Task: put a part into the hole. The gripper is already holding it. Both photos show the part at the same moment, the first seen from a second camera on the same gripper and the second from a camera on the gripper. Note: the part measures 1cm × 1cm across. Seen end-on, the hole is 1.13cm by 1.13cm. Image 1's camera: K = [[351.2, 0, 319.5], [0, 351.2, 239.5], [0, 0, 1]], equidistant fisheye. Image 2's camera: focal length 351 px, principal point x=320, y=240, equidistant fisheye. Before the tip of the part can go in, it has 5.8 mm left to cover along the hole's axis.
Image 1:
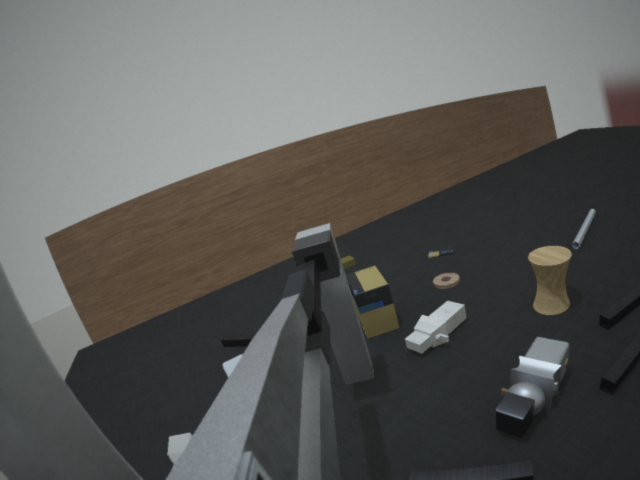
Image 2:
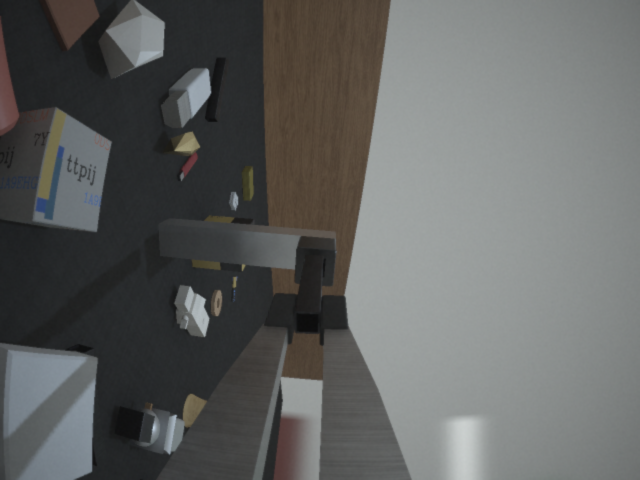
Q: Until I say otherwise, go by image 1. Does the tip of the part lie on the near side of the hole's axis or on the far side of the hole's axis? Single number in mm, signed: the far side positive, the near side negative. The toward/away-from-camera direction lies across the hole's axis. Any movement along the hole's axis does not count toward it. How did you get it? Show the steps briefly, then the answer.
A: Image 1: tip at x=309, y=270, hole at x=316, y=263
Image 2: tip at x=313, y=263, hole at x=314, y=267
Let g be the gap along the axis, d the offset away from image 1's camera, and s the offset to the right in image 1
s ≈ -3.5 mm
In image 1 it looks 4.0 mm out along the axis: 0.34 g + 0.94 d + 0.02 s = 4.0
In image 2 it looks -1.9 mm out along the axis: 0.35 g - 0.36 d + 0.86 s = -1.9
Solving: g = 5.6 mm, d = 2.3 mm
Final answer: 2.3

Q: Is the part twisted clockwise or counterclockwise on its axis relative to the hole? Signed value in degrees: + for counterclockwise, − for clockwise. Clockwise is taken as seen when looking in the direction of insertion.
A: 3

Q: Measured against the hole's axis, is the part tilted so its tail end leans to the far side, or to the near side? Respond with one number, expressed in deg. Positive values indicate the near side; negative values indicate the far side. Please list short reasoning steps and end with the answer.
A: Tip at x=309, y=270
10 mm back along its center line: x=308, y=277
If it were straight, that would be at x=307, y=277
The difference has a component of 0.3 px to the near side
At about 1.78 px/mm, that's 0.3 / 1.78 = 0.2 mm
Its tail end leans asin(0.2 / 10) = 1° that way, so its tip points to the far side
Final answer: 1

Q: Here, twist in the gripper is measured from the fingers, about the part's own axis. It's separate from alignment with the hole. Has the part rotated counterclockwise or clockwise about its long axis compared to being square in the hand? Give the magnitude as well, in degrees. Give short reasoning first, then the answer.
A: Across its tip, its midline runs from x=300, y=273 to x=317, y=267
Square in the fingers, that would run from x=300, y=273 to x=317, y=267
So it's rolled about 0°
Final answer: 0°

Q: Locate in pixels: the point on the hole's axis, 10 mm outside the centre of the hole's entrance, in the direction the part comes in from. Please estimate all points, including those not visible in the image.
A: x=315, y=270

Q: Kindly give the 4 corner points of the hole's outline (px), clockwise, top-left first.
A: x=303, y=257, x=323, y=251, x=329, y=270, x=309, y=275

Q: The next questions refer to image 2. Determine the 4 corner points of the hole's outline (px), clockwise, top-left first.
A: x=305, y=256, x=325, y=258, x=324, y=277, x=304, y=275

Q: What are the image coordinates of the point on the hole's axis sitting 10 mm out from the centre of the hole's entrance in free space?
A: x=314, y=273

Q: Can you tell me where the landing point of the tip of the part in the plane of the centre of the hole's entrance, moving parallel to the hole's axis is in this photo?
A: x=314, y=260

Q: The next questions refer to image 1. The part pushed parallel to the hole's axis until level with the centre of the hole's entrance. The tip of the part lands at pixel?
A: x=309, y=266

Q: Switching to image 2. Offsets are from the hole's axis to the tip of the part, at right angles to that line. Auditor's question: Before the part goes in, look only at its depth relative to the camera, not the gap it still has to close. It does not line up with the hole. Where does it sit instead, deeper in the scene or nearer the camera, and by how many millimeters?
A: Nearer the camera, 4.1 mm

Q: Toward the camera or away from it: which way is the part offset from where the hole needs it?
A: Toward
